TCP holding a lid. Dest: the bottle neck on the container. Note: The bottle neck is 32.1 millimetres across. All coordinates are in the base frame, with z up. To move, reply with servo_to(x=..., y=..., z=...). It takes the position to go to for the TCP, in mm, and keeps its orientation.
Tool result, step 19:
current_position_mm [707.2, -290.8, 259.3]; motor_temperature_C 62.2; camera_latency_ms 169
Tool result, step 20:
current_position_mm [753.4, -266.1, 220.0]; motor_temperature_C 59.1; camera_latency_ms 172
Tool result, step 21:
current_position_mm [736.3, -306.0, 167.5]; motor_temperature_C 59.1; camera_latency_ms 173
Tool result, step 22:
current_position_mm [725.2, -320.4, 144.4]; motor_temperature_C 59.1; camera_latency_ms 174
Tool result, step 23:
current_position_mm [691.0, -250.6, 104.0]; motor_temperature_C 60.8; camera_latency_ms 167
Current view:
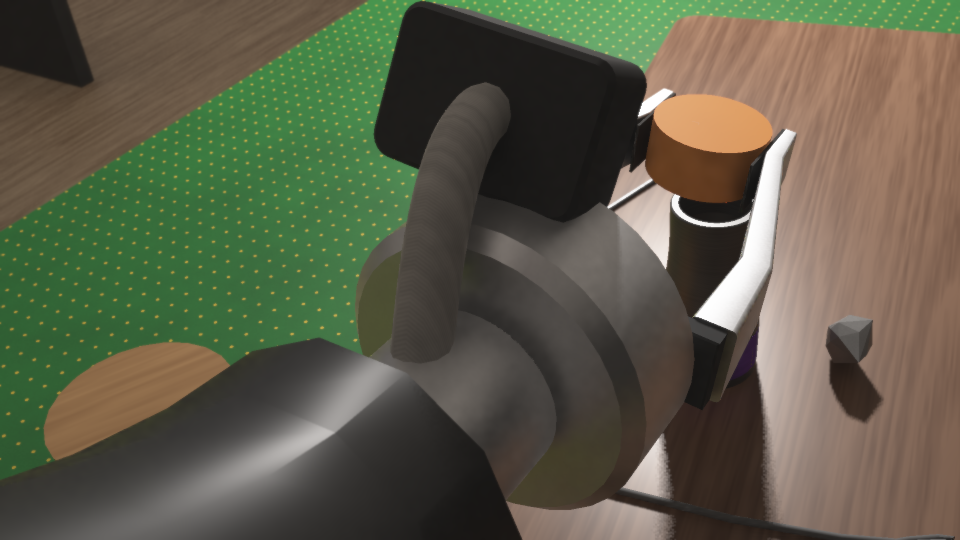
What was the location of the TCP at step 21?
[736.3, -306.0, 167.5]

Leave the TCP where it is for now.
servo_to(x=691.0, y=-250.6, z=104.0)

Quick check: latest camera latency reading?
167 ms

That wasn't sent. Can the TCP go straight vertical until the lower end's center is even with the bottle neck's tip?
servo_to(x=691.0, y=-250.6, z=81.5)
